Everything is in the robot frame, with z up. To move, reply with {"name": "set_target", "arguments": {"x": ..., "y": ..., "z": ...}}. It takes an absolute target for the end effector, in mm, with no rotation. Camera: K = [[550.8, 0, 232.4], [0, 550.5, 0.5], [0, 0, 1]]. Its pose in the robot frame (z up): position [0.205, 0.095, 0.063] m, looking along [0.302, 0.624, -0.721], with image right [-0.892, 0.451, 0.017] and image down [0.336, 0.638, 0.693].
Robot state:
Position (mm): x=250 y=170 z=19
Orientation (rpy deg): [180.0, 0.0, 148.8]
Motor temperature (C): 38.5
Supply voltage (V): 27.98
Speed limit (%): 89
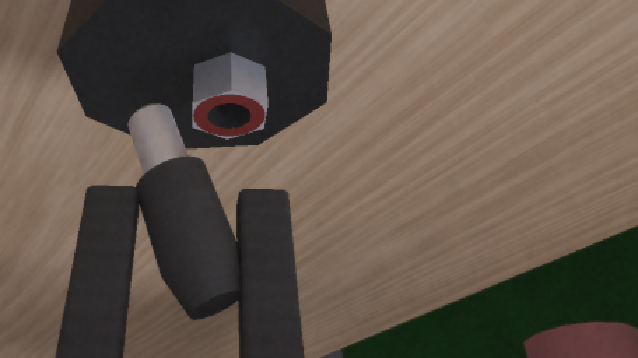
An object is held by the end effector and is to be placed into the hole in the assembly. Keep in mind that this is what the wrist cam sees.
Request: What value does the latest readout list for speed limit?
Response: 89%

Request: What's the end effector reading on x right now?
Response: 250

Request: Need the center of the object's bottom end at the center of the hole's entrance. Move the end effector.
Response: {"name": "set_target", "arguments": {"x": 240, "y": 185, "z": 14}}
